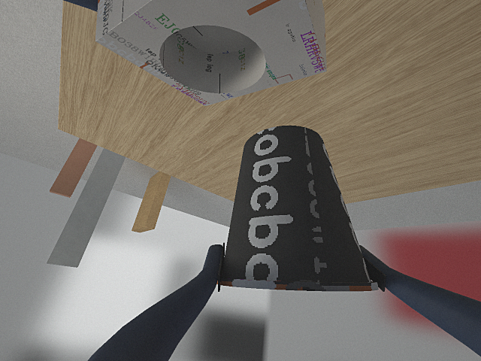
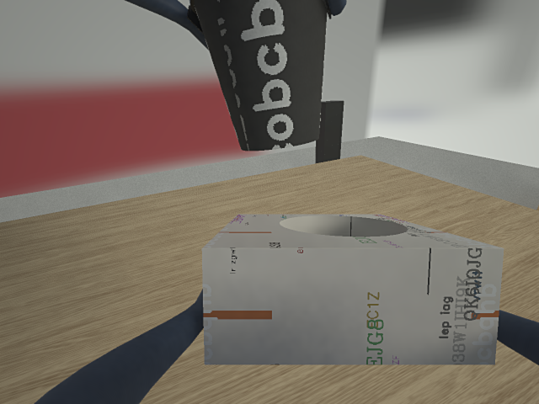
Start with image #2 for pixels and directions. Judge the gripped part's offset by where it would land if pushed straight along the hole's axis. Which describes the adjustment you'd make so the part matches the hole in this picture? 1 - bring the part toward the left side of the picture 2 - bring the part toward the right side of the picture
2
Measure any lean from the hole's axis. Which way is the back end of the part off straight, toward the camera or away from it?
Toward the camera, by 17.3°.
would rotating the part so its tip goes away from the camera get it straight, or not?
no
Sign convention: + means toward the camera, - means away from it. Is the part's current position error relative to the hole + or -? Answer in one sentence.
The error is -.
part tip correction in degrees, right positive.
-5.7
